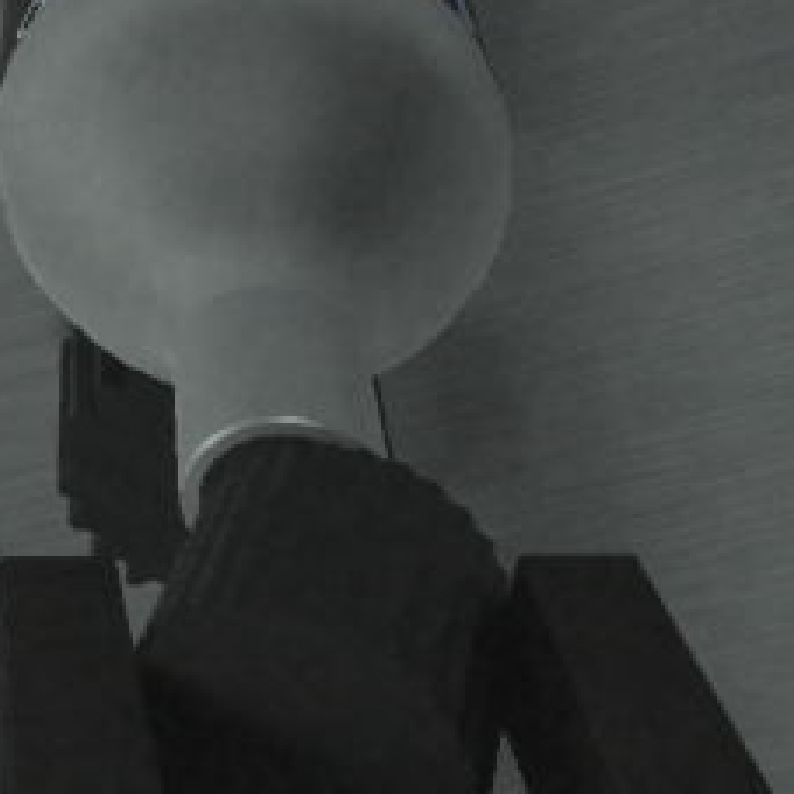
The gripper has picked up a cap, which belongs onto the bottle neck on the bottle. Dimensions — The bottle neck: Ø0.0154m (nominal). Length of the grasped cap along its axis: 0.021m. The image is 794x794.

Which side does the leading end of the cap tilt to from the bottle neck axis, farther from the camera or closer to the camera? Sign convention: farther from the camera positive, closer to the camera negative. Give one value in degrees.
14
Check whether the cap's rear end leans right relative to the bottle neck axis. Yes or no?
No
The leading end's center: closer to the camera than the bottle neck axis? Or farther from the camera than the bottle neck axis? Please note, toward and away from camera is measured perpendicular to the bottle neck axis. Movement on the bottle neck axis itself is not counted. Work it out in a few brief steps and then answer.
Leading end at (348, 591), bottle neck at (286, 503)
Gap along the axis ≈ 12.3 mm
Pushed straight on, it lands at (329, 466)
Its miss has a component of 35.7 px closer to the camera
Scale that way ≈ 11.0 px/mm
Offset = 35.7 / 11.0 = 3.2 mm
So: Closer
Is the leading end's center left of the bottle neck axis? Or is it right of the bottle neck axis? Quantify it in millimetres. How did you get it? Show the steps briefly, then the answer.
Leading end at (348, 591), bottle neck at (286, 503)
Gap along the axis ≈ 12.3 mm
Pushed straight on, it lands at (329, 466)
Its miss has a component of 48.0 px right
Scale that way ≈ 14.05 px/mm
Offset = 48.0 / 14.05 = 3.4 mm
So: Right, 3.4 mm
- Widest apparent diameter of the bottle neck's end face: 215 px
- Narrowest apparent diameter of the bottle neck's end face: 165 px
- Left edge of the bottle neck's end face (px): (180, 507)
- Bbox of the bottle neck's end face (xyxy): [179, 419, 395, 585]
